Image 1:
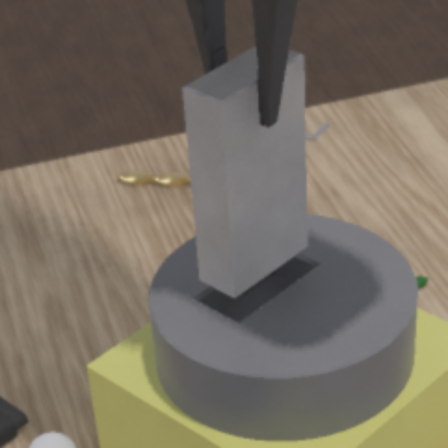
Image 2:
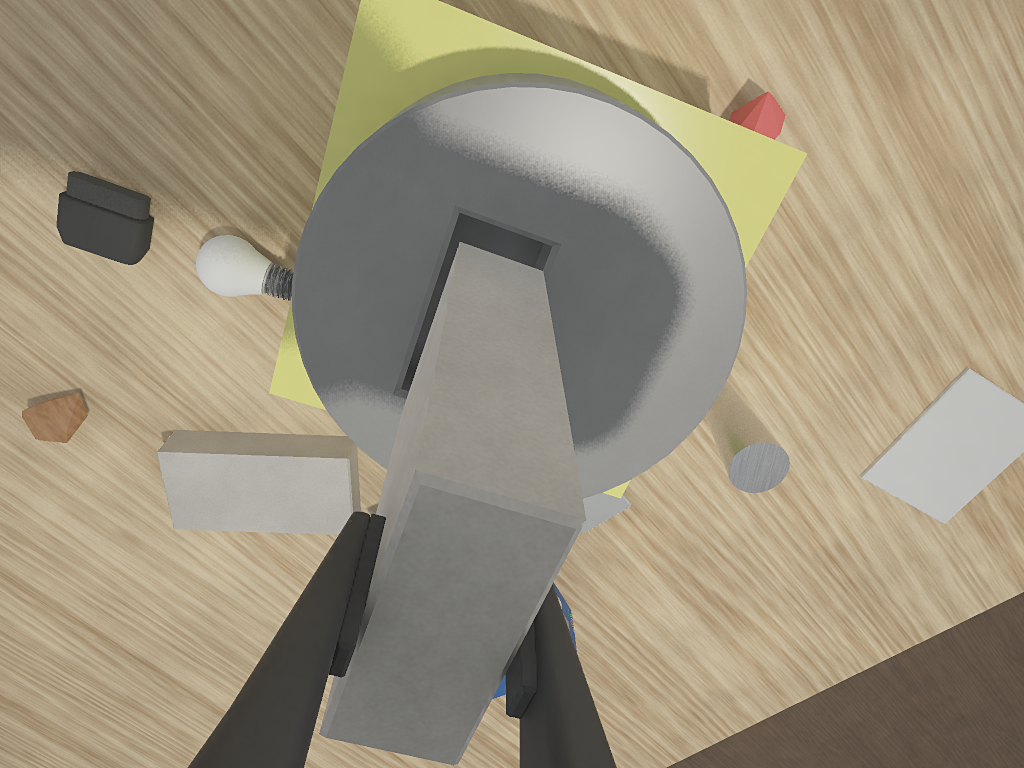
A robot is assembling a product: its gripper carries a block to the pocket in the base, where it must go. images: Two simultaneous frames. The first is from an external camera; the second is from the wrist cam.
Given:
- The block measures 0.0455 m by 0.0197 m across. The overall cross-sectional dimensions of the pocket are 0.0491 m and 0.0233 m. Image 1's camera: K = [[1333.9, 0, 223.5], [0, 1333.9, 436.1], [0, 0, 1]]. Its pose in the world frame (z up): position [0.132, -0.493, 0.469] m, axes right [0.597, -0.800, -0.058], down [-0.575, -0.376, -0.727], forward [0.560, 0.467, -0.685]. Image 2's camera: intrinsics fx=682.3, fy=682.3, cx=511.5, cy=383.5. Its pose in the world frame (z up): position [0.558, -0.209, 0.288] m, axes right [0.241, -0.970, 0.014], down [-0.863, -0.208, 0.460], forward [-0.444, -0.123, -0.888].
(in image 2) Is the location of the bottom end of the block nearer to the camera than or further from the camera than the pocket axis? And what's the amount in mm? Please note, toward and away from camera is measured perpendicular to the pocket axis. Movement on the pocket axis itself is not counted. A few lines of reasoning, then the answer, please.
Image 2: tip at [469, 343], pocket at [472, 323]
Image 1: tip at [254, 264], pocket at [257, 280]
Let g be the gap along the axis, d the offset away from image 2's camera, and s the offset to the right in image 2
s ≈ -0.3 mm
In image 2 it looks 4.7 mm out along the axis: 0.38 g + 0.92 d = 4.7
In image 1 it looks 6.7 mm out along the axis: 0.8 g - 0.52 d - 0.3 s = 6.7
Solving: g = 9.1 mm, d = 1.3 mm
=> further, 1.3 mm
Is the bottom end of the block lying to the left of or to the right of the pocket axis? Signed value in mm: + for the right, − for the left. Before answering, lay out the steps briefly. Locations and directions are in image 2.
Tip at [469, 343], pocket at [472, 323]
Gap along the axis ≈ 9.1 mm
Pushed straight in, it lands at [470, 328]
Its miss has a component of 1.3 px to the left
Scale that way ≈ 4.03 px/mm
Offset = 1.3 / 4.03 = 0.3 mm
=> -0.3
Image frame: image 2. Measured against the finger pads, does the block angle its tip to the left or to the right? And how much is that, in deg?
0°
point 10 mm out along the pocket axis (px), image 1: [256, 261]
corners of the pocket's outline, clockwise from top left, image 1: [197, 298], [275, 244], [316, 263], [238, 319]
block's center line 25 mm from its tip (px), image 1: [251, 214]
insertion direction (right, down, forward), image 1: [0.06, 0.73, 0.68]
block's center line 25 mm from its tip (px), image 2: [464, 393]
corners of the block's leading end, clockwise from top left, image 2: [462, 245], [537, 272], [475, 428], [407, 407]
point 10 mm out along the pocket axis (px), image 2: [471, 339]
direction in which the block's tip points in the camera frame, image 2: [-0.01, -0.46, 0.89]
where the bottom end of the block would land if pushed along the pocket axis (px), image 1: [255, 282]
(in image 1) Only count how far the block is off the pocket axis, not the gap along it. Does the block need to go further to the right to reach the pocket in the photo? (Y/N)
Y
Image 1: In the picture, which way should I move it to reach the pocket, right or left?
right
